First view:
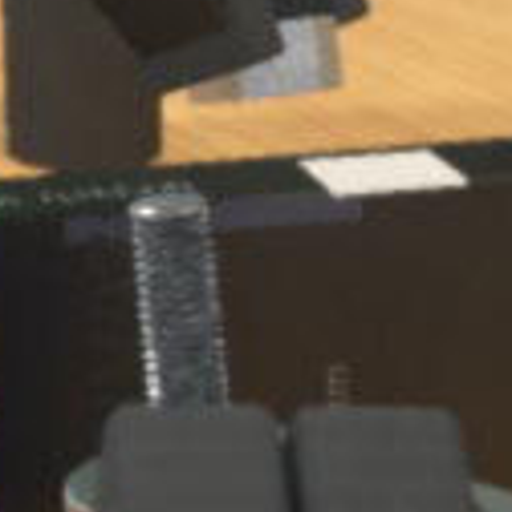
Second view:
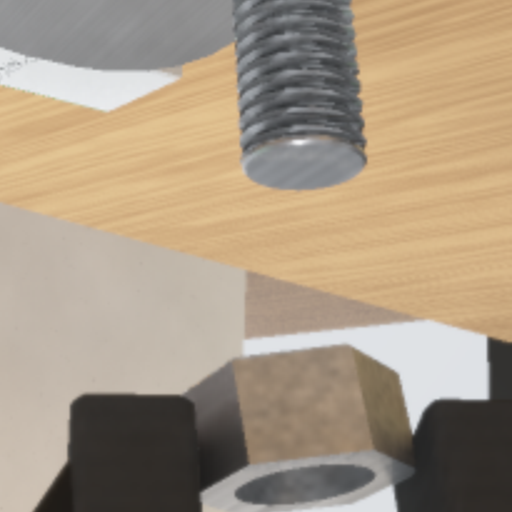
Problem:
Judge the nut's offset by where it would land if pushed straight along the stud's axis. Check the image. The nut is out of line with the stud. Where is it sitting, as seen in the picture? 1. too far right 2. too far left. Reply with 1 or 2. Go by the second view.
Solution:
2
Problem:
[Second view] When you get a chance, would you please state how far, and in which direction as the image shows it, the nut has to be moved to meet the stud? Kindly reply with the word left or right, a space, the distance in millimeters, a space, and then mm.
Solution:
right 2.1 mm
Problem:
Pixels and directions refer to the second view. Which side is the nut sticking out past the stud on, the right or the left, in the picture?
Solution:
left
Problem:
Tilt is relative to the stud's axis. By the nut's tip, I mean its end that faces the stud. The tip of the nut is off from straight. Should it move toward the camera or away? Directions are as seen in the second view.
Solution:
toward
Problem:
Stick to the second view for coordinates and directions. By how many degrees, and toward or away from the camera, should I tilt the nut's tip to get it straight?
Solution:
3 degrees, toward the camera.
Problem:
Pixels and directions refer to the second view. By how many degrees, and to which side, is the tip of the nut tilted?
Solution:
7° to the left
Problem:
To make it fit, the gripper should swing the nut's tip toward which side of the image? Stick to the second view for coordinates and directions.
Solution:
Right
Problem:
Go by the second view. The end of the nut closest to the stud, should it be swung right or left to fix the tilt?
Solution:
It should be swung right.
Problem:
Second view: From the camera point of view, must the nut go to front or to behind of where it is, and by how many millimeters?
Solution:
To front, 11.1 mm
